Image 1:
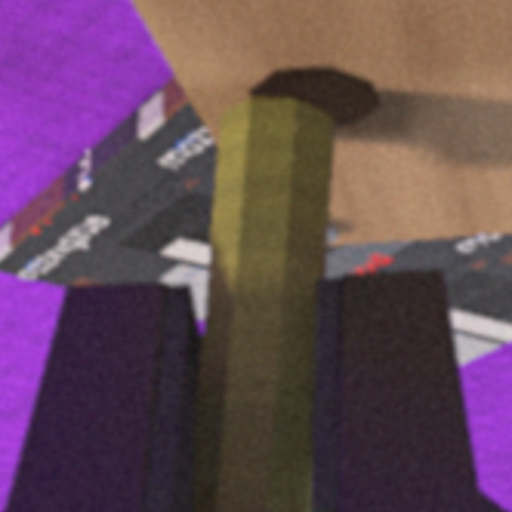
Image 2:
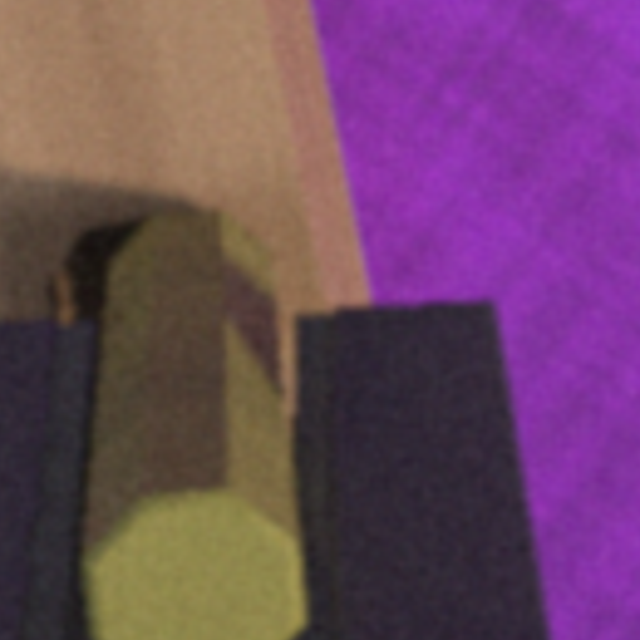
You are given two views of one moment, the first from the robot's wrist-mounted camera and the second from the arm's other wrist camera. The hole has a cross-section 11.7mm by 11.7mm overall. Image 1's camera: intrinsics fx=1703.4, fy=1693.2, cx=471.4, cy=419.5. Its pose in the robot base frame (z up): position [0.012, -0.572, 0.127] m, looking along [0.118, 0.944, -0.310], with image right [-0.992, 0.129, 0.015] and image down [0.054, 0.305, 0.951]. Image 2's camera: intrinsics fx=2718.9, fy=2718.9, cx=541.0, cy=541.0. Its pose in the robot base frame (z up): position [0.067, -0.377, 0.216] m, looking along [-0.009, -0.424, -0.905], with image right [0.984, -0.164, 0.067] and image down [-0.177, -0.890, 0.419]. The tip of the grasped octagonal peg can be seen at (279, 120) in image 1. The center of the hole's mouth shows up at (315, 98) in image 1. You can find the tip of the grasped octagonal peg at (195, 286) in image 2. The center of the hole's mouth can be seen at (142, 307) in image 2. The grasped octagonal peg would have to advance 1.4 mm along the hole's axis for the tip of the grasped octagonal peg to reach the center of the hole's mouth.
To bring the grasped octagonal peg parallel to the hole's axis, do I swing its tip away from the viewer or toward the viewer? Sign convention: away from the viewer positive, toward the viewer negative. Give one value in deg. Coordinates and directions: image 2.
-2
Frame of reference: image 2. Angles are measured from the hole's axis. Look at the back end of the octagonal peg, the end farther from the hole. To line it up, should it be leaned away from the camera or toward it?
Away
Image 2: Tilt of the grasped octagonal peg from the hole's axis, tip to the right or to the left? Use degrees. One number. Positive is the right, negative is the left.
-2
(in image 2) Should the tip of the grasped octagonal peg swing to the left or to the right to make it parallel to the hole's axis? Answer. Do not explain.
right
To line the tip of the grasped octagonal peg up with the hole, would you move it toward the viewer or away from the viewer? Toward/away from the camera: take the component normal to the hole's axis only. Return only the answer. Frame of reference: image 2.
away
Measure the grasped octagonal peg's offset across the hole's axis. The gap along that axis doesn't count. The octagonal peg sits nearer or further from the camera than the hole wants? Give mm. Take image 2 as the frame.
Nearer, 3 mm.
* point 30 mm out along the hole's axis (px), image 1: (311, 402)
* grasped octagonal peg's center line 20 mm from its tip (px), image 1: (264, 319)
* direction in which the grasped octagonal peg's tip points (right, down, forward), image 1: [0.03, -0.96, 0.29]
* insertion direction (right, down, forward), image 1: [-0.01, -0.95, 0.31]
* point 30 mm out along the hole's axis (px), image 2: (106, 495)
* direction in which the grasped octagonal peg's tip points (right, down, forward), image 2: [-0.12, -0.40, 0.91]
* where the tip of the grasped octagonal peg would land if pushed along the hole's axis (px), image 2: (196, 279)
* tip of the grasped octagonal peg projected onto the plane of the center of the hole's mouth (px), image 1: (279, 107)
